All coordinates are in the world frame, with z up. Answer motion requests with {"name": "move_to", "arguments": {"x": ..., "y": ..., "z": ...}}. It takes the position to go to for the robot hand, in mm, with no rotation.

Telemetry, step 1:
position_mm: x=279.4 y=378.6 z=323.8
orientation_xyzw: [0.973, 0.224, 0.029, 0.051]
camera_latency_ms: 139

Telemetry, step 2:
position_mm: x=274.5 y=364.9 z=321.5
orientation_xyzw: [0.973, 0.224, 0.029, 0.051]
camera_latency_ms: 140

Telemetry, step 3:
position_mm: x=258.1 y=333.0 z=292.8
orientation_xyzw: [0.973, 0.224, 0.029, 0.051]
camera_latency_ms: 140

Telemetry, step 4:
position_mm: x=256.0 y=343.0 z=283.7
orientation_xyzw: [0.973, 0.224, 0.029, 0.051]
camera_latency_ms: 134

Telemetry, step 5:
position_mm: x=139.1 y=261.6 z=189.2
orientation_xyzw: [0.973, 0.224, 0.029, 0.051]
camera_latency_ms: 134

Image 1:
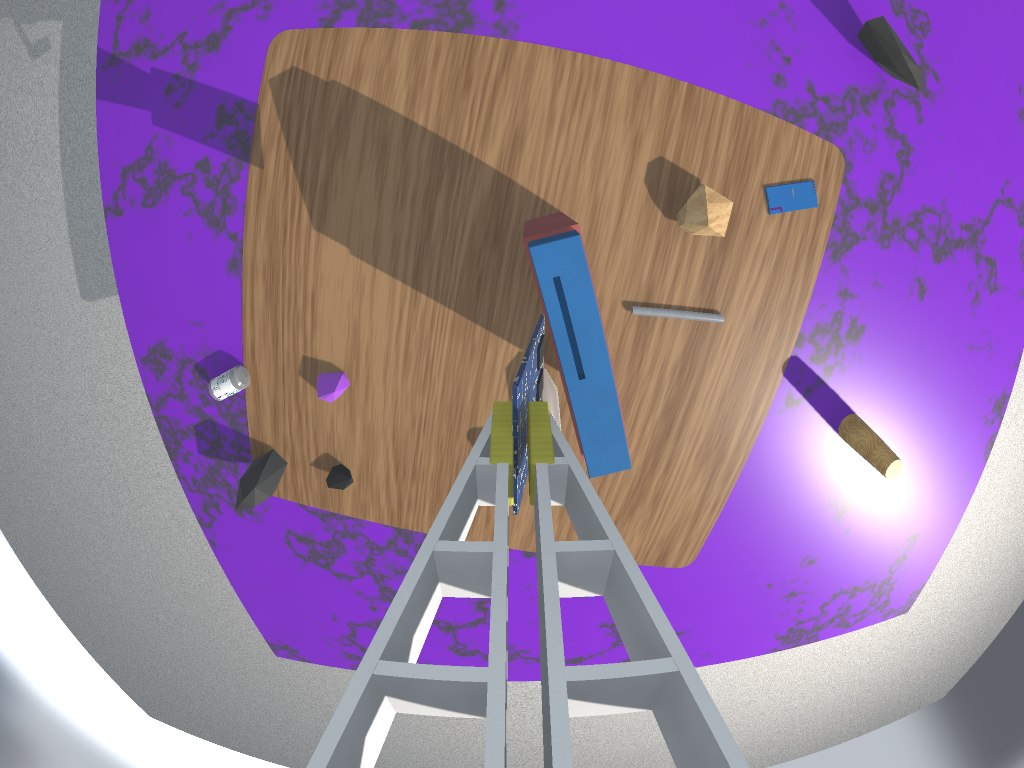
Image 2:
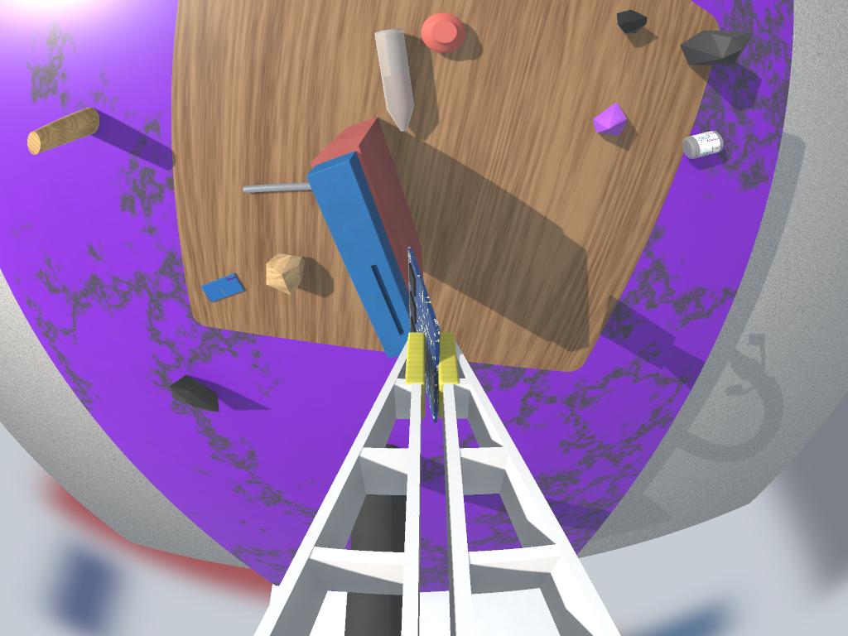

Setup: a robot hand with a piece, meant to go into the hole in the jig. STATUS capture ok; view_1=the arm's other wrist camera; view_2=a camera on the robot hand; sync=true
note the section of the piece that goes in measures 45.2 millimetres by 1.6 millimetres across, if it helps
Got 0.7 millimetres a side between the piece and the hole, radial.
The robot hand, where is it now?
x=139.1 y=261.6 z=189.2
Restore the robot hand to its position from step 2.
{"name": "move_to", "arguments": {"x": 274.5, "y": 364.9, "z": 321.5}}
